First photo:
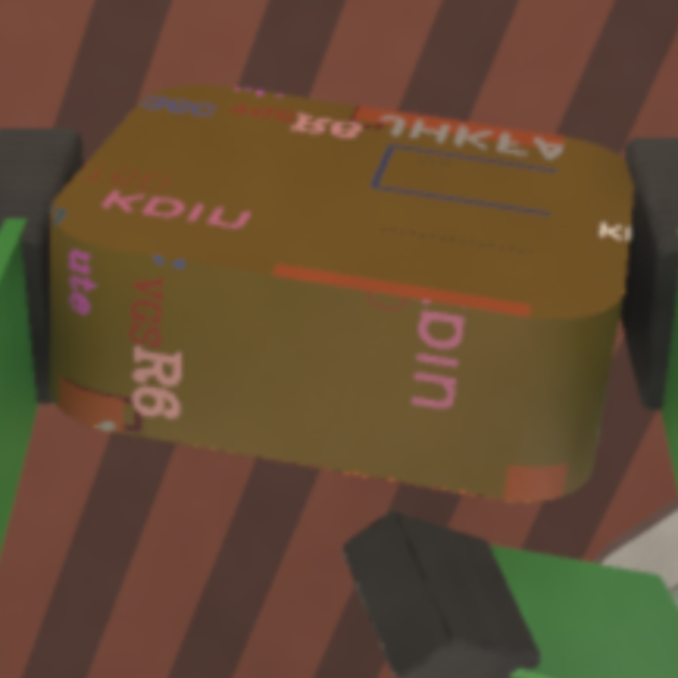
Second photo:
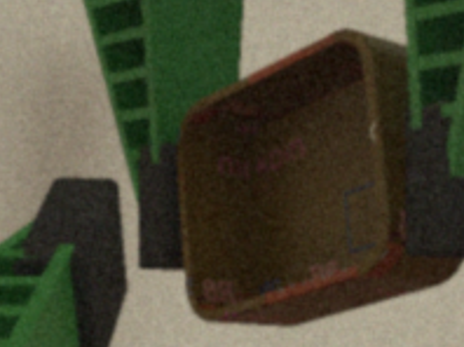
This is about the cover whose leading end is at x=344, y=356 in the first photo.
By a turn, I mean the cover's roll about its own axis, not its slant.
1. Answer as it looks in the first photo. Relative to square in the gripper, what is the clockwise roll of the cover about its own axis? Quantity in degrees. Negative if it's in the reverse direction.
10

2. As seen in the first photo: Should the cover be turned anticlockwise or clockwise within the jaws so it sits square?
Anticlockwise
